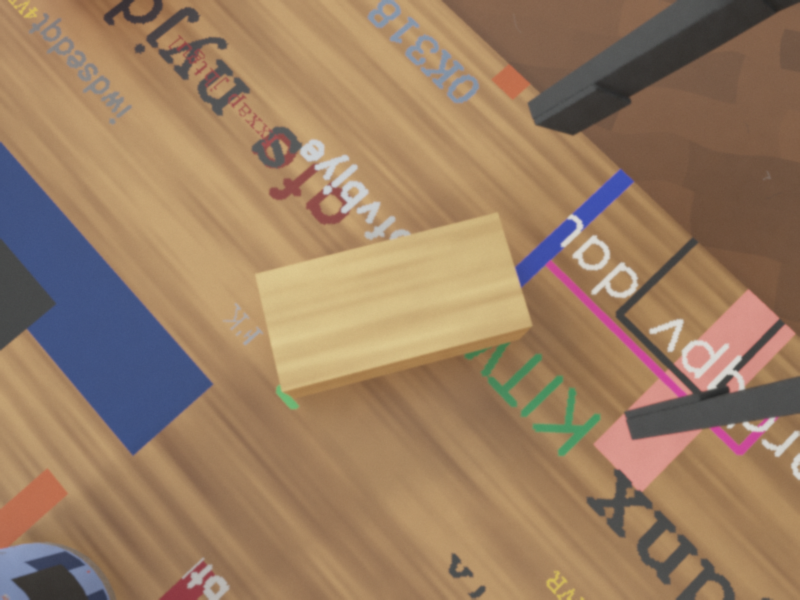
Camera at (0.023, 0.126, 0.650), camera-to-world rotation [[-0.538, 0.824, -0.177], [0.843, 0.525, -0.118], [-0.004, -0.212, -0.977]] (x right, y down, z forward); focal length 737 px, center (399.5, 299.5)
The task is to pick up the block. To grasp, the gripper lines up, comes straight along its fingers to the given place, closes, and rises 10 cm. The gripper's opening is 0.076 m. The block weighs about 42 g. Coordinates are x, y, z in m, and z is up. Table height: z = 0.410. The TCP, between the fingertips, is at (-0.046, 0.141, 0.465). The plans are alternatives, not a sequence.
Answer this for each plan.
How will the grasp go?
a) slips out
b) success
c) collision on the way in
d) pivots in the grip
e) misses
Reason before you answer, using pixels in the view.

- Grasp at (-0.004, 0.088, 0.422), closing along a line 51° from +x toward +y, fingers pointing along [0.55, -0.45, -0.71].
Open fingertips: (314, 211) and (387, 435)
Their height above the table: 0.012 m
Way in: clear.
The fingers overlap it by 0.028 m from their tips.
Width at the pads: 0.037 m
Once gripped, the pads press on it head-on.
Weight: about 42 g
Center of mass: (393, 308)
The pads can hold that.
Answer: b

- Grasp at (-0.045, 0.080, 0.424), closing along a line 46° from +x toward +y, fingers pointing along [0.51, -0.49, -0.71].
Open fingertips: (371, 95) and (427, 312)
Their height above the table: 0.014 m
Way in: a finger hits the block at (511, 307).
Answer: c
